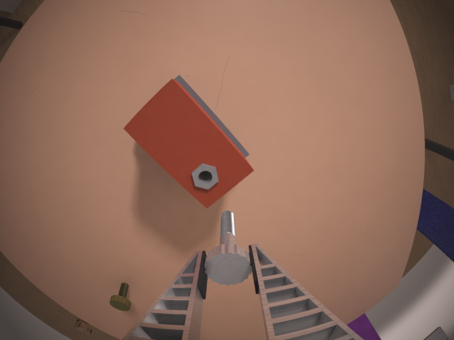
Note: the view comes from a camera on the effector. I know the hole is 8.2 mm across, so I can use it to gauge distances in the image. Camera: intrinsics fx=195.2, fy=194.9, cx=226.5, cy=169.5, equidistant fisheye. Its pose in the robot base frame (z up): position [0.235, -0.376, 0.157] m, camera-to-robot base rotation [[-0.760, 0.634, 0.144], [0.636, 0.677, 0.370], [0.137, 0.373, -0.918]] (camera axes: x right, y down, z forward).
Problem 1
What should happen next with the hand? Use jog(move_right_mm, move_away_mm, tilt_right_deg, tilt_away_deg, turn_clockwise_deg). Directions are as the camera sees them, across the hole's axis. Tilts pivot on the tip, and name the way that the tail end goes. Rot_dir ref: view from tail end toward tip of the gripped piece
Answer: jog(-8.7, -24.5, 6, 8, 0)

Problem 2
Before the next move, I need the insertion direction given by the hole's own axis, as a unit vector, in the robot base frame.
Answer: [0.00, 0.00, -1.00]

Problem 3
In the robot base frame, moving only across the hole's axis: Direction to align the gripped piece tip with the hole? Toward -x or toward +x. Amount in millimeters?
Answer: -x, 6 mm

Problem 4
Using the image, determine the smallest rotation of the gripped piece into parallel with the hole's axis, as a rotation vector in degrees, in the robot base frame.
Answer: [-10, -1, 0]

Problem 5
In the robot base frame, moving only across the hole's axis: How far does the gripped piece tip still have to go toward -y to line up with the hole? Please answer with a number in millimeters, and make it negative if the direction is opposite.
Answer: 25

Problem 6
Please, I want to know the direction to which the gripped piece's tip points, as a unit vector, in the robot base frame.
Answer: [-0.02, 0.18, -0.98]
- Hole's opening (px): [205, 177]
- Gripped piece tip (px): [227, 216]
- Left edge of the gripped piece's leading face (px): [221, 216]
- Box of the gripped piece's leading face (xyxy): [221, 210, 233, 221]
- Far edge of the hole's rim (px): [206, 183]
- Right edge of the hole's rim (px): [212, 176]
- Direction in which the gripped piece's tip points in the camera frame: [-0.01, -0.26, 0.97]
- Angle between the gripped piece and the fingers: 1°
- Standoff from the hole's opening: 7 mm
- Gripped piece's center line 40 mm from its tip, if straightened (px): [239, 266]
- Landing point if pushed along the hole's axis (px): [225, 209]
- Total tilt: 10°
